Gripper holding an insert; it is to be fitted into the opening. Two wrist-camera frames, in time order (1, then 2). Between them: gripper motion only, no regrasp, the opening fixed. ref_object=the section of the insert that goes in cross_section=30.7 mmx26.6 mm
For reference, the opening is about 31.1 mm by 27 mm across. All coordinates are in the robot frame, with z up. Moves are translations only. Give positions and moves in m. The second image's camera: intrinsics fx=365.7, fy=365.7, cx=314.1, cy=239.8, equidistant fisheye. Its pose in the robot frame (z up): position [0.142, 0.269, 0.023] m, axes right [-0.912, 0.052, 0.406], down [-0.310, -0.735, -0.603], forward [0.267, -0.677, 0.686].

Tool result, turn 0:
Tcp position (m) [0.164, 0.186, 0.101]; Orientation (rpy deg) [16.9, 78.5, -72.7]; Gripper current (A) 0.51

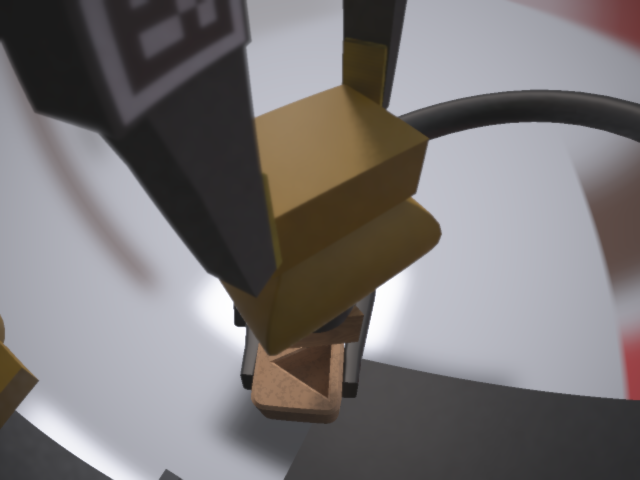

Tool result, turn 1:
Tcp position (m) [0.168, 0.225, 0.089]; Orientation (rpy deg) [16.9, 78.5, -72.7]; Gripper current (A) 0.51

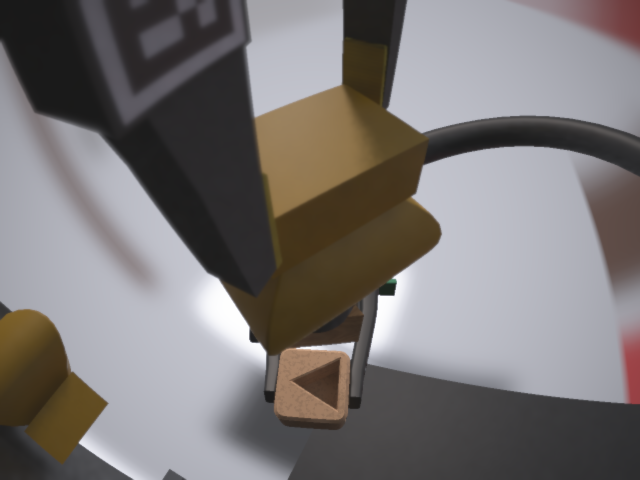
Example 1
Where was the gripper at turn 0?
[0.164, 0.186, 0.101]

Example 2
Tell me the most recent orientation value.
[16.9, 78.5, -72.7]

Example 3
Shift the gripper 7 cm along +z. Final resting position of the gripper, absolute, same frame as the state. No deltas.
[0.168, 0.225, 0.159]
